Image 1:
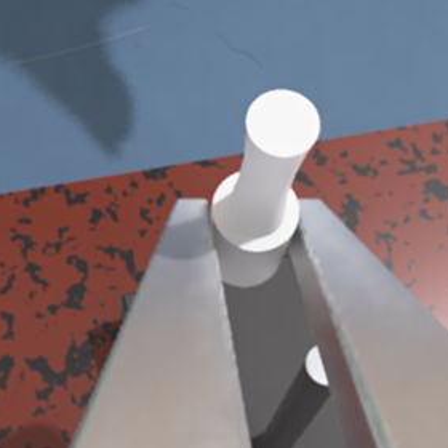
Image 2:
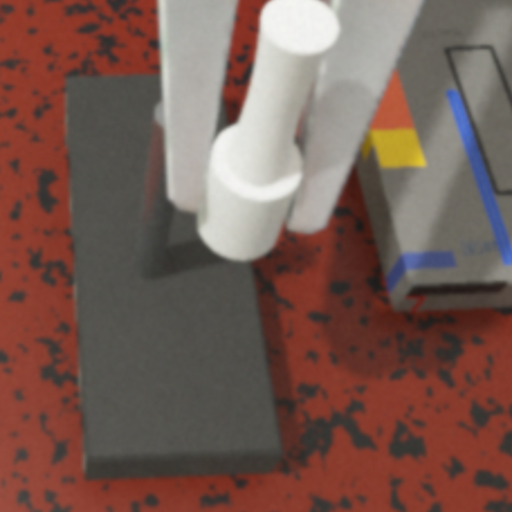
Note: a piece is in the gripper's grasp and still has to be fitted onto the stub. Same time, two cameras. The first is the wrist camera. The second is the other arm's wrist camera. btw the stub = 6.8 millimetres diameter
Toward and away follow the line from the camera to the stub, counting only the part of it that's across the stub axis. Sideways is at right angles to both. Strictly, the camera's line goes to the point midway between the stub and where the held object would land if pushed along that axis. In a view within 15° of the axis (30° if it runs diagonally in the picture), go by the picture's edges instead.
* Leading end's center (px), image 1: [242, 249]
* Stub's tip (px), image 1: [327, 364]
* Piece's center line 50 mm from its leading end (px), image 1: [281, 127]
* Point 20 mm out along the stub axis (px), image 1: [350, 328]
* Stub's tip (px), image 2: [173, 114]
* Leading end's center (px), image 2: [237, 223]
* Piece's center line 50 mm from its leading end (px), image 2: [297, 30]
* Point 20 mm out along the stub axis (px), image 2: [184, 48]
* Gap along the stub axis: 1.3 mm
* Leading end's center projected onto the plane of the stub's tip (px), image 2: [236, 227]
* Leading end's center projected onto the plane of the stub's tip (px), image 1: [242, 252]
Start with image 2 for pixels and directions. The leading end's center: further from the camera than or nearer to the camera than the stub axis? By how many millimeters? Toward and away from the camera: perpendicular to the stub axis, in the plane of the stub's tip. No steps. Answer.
Nearer, 18.3 mm
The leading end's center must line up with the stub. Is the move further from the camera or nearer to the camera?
Further
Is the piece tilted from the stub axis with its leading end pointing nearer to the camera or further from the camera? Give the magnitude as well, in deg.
Nearer, 2.7°
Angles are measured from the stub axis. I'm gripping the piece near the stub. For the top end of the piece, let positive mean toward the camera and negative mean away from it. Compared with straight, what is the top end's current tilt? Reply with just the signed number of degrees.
-2.7
